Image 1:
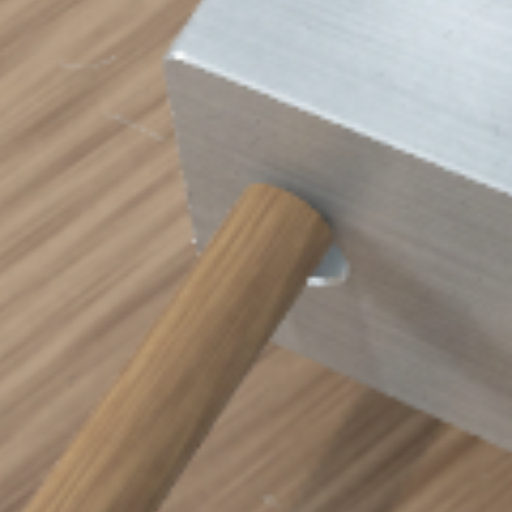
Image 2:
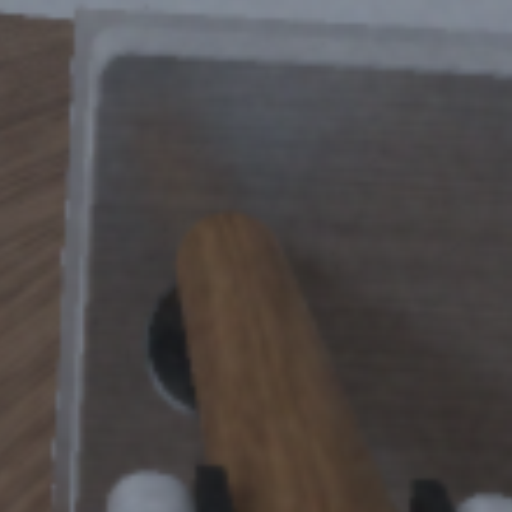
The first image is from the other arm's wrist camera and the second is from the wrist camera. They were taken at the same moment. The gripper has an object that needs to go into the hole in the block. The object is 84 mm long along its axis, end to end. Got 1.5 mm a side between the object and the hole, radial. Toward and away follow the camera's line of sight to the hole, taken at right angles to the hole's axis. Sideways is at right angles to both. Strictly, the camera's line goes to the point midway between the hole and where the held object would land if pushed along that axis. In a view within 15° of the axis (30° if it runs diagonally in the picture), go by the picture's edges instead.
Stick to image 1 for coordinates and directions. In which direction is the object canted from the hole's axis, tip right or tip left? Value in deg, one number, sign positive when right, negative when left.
1.9
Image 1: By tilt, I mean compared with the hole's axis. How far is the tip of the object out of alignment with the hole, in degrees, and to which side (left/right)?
1.9 degrees, right
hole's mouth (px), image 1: (288, 243)
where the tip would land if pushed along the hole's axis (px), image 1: (292, 210)
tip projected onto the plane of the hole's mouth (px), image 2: (229, 265)
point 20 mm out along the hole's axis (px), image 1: (210, 370)
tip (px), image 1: (288, 217)
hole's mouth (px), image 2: (217, 345)
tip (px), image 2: (230, 268)
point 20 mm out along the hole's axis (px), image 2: (237, 406)
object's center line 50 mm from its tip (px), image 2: (277, 425)
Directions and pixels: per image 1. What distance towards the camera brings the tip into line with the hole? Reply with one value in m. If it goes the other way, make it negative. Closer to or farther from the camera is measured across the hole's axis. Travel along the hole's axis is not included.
-0.009
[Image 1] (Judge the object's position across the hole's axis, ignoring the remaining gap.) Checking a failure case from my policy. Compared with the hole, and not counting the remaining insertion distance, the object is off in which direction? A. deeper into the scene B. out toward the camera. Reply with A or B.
B
